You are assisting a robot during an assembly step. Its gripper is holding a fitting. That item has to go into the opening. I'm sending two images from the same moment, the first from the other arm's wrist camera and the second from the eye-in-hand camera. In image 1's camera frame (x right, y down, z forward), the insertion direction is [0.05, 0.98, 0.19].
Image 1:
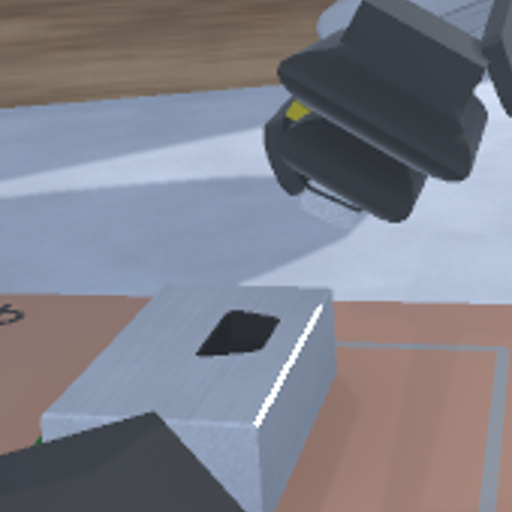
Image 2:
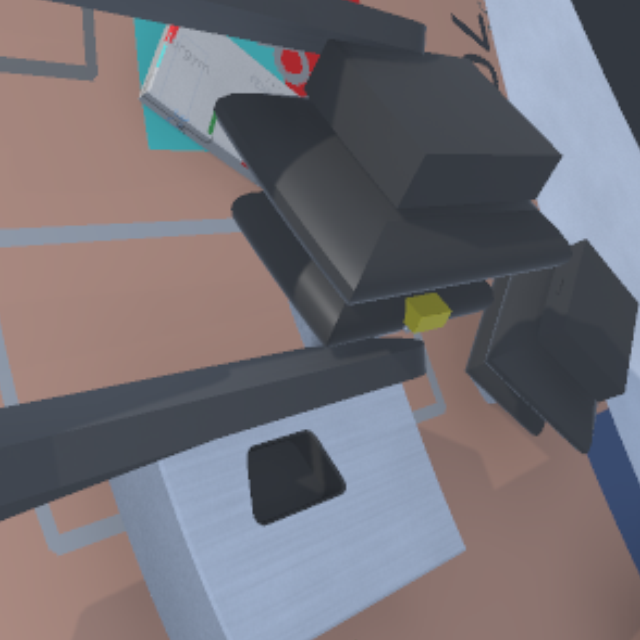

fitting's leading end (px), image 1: (331, 206)
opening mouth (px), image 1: (241, 333)
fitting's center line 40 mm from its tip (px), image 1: (415, 56)
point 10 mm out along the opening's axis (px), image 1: (238, 293)
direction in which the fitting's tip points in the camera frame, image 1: [-0.47, 0.86, 0.22]
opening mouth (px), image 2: (292, 473)
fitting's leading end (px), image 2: (338, 317)
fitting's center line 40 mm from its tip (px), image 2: (427, 138)
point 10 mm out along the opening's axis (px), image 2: (319, 463)
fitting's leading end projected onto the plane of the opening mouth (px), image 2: (250, 362)
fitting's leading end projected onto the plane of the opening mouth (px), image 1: (338, 333)
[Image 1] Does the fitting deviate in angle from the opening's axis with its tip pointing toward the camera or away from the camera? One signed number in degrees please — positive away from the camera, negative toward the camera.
6
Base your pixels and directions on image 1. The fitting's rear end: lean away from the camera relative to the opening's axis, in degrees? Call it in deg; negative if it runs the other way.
-6
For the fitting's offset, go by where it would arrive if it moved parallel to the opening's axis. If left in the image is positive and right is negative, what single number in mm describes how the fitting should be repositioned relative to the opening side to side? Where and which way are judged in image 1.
+22.8 mm
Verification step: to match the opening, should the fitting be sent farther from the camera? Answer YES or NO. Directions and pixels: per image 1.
YES
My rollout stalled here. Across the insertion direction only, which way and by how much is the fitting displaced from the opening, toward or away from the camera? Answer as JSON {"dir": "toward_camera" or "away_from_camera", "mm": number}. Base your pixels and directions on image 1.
{"dir": "toward_camera", "mm": 4.7}
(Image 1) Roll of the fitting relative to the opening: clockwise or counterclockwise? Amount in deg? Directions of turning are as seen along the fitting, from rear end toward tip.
0°
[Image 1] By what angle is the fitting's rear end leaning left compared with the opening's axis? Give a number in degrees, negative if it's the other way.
-30
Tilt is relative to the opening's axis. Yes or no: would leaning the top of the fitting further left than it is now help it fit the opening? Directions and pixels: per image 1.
yes
